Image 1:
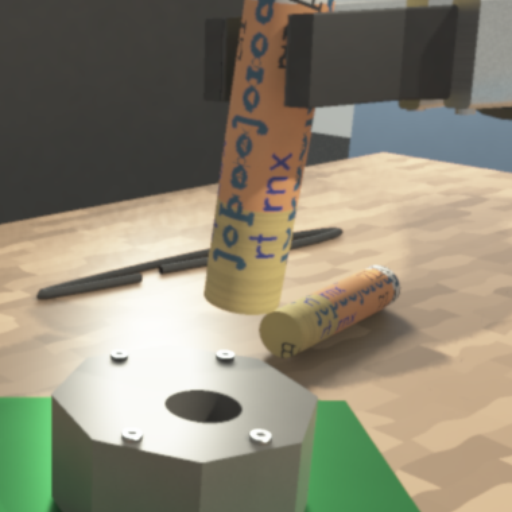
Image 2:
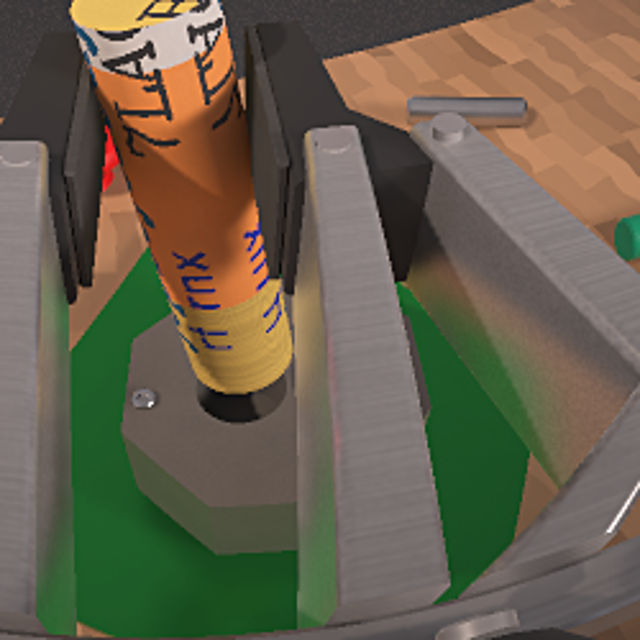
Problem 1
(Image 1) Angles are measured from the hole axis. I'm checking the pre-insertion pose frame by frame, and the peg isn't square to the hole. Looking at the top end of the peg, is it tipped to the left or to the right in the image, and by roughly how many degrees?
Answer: To the right, about 4°
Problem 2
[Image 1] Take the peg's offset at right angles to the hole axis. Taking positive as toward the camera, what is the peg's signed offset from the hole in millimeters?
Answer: -7 mm
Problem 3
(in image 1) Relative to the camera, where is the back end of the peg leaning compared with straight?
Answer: Toward the camera
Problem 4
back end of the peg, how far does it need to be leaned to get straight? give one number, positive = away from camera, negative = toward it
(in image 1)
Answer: +5°
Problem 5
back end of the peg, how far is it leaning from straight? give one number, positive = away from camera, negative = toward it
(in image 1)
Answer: -5°
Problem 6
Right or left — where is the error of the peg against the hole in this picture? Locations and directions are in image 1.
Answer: Right
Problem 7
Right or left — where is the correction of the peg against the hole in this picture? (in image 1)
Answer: Left
